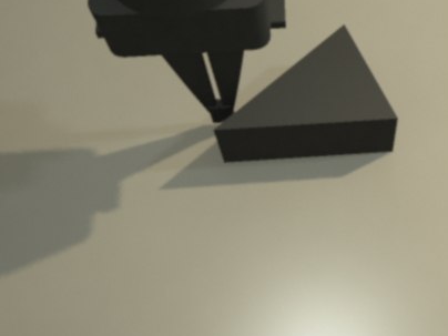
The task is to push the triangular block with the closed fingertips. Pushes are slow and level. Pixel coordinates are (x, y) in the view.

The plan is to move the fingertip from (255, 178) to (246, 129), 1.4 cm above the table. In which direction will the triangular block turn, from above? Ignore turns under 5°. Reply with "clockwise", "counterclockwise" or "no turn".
clockwise
